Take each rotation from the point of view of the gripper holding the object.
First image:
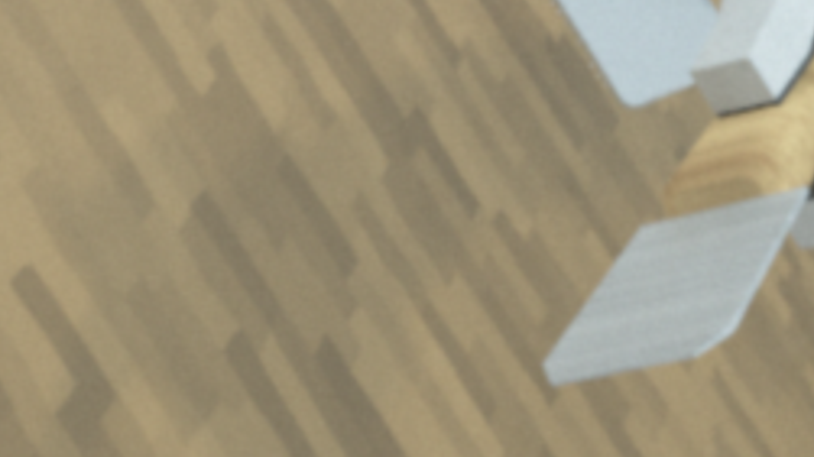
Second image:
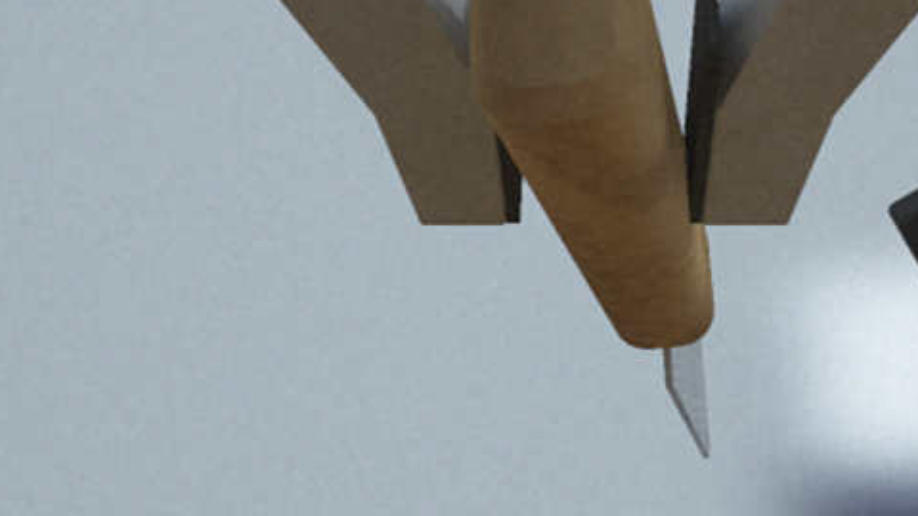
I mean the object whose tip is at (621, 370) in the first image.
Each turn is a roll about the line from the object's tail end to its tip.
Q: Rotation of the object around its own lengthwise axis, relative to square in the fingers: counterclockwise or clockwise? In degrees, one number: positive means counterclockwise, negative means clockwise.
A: 3.0
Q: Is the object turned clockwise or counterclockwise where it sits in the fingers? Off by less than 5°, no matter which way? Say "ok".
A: ok
